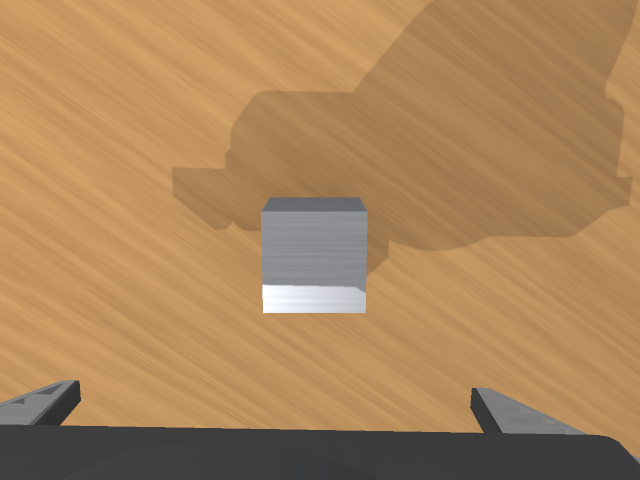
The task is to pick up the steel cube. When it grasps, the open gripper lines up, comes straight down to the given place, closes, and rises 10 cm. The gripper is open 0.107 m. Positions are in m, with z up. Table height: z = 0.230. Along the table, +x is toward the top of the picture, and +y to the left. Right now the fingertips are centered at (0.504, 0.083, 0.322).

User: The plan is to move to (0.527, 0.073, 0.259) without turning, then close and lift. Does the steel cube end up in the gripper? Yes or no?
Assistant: Yes

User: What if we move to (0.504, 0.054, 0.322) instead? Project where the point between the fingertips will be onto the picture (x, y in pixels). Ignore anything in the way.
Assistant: (383, 393)

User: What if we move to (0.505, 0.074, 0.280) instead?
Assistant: (311, 334)

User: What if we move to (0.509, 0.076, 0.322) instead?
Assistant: (300, 378)

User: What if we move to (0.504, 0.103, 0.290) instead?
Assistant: (223, 347)

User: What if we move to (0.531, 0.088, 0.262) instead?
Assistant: (274, 249)

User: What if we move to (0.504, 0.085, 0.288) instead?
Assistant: (278, 345)

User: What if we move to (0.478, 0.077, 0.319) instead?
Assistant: (299, 472)
